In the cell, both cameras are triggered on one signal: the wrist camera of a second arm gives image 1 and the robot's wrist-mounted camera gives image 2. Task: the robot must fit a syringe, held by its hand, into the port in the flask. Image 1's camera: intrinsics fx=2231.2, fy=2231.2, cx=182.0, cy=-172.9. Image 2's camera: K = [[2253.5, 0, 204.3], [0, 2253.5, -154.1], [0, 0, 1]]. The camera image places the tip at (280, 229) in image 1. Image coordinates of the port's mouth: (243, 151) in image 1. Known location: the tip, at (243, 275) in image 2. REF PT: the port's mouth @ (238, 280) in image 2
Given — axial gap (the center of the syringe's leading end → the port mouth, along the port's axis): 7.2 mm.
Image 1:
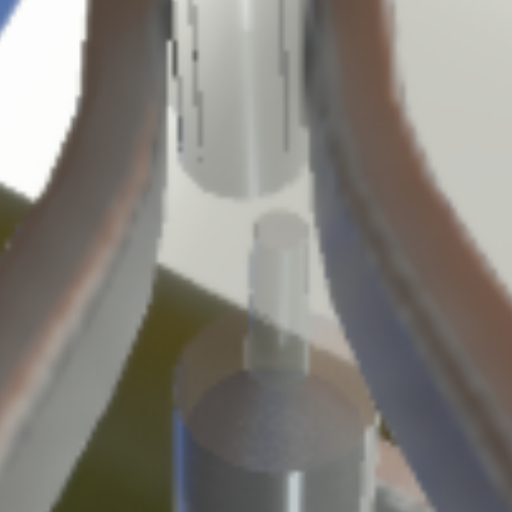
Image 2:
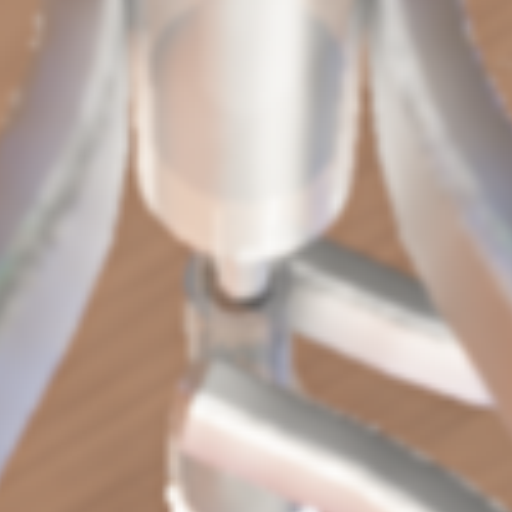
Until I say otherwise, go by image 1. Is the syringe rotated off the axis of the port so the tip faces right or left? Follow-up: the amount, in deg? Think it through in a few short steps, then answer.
Tip at (280, 229)
30 mm back along its center line: (275, 462)
If it were straight, that would be at (286, 460)
The difference has a component of 11.8 px left
At about 11.42 px/mm, that's 11.8 / 11.42 = 1.0 mm
Its back end leans asin(1.0 / 30) = 2° that way, so its tip points right
Final answer: 2° right
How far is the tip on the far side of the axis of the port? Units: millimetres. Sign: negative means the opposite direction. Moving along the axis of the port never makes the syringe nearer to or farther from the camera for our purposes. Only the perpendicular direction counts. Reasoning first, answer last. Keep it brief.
Image 1: tip at (280, 229), port at (243, 151)
Image 2: tip at (243, 275), port at (238, 280)
Let g be the gap along the axis, d the offset away from image 1's camera, and s the offset to the right in image 1
s ≈ 2.7 mm
In image 1 it looks 6.2 mm out along the axis: 0.69 g - 0.72 d + 0.01 s = 6.2
In image 2 it looks 0.4 mm across the axis (right is positive): -0.91 d - 0.41 s = 0.4
Solving: g = 7.2 mm, d = -1.7 mm
Final answer: -1.7
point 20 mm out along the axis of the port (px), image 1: (250, 318)
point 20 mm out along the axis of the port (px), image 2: (235, 175)
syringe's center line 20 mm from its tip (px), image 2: (245, 160)
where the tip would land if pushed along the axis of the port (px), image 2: (244, 311)
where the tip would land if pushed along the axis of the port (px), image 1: (278, 166)
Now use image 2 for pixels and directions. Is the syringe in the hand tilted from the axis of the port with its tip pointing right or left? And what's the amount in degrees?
1° left
